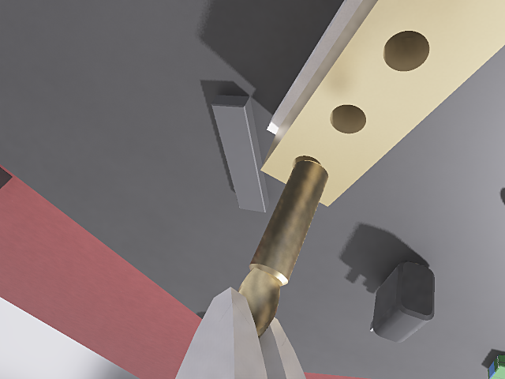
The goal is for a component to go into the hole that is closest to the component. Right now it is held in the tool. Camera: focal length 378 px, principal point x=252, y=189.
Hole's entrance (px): x=347, y=119
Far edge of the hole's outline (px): x=343, y=133
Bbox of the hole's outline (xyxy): [329, 104, 366, 133]
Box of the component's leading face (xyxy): [298, 160, 325, 178]
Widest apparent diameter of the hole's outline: 36 px
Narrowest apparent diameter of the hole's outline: 29 px
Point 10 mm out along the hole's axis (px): x=343, y=137
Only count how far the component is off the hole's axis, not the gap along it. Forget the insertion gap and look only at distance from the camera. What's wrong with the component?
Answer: Too far from the camera.
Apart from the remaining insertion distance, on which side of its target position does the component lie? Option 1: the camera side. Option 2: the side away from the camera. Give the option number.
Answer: 2
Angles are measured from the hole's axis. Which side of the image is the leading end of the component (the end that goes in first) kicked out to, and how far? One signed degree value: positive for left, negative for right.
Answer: -5.0°
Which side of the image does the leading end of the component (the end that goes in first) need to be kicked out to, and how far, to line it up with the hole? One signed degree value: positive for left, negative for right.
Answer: 5.0°
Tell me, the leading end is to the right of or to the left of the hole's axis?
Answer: Left
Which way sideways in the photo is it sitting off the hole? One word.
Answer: left
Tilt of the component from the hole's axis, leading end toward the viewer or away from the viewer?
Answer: Toward
